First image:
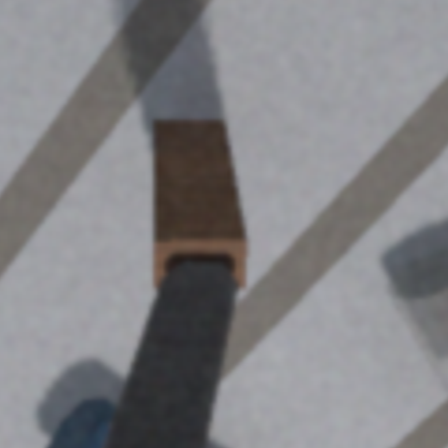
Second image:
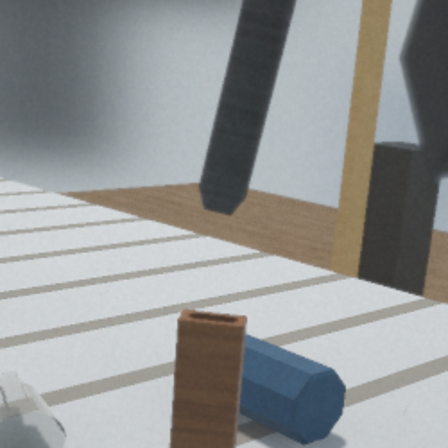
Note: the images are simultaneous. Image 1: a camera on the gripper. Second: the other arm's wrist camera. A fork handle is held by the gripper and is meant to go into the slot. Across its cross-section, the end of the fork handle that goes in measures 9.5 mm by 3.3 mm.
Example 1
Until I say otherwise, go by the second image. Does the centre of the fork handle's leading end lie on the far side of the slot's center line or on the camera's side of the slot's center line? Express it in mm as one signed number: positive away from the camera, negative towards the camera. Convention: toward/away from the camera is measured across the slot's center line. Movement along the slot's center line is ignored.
-12
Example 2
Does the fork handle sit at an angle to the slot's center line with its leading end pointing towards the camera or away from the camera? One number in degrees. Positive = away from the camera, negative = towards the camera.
+1
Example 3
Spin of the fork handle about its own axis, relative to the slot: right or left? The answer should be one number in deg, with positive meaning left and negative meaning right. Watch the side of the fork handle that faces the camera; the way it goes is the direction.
-2
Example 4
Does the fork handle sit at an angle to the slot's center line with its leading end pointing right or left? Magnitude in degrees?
Left, 10 deg
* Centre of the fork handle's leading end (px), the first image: (203, 269)
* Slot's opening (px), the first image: (199, 265)
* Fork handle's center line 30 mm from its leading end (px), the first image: (164, 411)
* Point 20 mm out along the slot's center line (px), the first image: (205, 333)
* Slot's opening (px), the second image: (213, 317)
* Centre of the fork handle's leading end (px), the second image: (217, 211)
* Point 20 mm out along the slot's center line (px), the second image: (219, 226)
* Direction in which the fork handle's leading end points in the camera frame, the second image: [-0.23, 0.92, 0.32]
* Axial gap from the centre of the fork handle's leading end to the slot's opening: 25 mm
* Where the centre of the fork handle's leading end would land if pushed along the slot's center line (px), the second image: (208, 334)
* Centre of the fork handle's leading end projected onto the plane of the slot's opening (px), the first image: (196, 190)
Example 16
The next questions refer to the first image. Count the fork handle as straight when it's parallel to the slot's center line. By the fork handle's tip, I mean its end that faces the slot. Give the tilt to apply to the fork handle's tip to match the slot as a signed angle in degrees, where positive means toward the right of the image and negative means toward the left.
-10°
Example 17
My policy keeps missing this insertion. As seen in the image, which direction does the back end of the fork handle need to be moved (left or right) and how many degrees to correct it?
Right, 10 degrees
